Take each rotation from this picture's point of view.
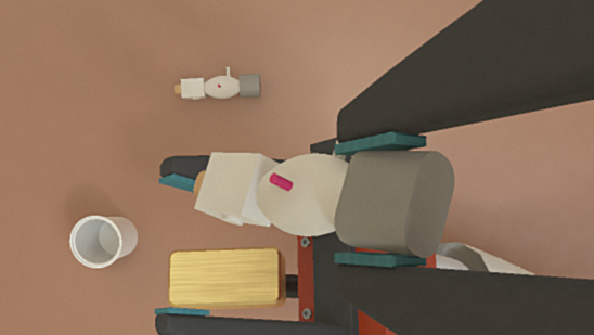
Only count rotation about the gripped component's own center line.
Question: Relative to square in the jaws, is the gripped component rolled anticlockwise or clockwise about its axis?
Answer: clockwise
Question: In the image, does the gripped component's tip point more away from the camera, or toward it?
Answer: away
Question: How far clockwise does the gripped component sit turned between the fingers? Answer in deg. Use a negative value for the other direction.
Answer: 17
